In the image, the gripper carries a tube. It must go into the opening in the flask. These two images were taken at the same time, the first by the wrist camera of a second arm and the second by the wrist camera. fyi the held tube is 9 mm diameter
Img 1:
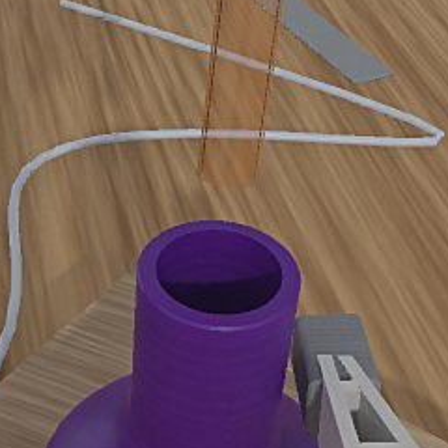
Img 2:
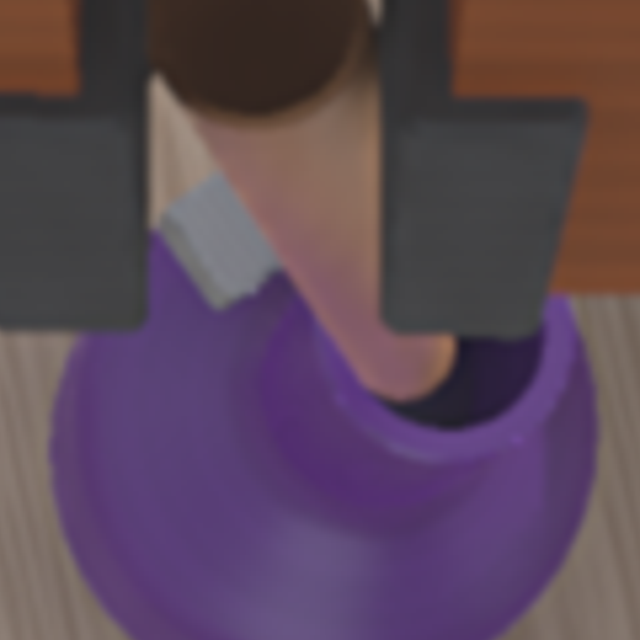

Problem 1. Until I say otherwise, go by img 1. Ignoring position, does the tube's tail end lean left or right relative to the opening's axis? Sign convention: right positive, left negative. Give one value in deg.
1.2

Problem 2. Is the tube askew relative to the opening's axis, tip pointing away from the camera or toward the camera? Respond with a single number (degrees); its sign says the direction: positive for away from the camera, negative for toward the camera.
-14.9

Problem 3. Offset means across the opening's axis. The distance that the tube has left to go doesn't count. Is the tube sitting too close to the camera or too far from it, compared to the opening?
Too far

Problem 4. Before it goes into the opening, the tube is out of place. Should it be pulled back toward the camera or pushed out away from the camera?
Pulled back

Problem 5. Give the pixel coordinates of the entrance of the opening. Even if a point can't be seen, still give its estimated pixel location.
(218, 270)

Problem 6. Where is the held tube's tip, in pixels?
(227, 176)

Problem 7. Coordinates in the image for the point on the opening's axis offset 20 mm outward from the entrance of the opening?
(230, 159)

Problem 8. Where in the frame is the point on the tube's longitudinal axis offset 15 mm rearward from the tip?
(240, 76)

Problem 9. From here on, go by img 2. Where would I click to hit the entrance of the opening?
(446, 330)

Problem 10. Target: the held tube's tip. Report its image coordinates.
(400, 347)

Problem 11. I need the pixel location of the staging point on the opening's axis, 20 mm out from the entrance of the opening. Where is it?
(497, 286)

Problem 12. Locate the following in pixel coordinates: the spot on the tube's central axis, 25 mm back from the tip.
(390, 322)

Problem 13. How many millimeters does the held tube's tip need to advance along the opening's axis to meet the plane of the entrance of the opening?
11 mm

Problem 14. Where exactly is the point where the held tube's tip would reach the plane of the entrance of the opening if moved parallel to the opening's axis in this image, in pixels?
(374, 370)

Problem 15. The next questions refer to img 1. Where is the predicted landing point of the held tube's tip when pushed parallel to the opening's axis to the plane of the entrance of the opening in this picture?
(221, 236)

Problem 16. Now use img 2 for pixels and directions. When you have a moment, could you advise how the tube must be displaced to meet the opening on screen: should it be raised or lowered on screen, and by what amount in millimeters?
Raised, 4 mm

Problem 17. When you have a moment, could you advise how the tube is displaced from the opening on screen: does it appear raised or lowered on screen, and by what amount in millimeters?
Lowered, 4 mm
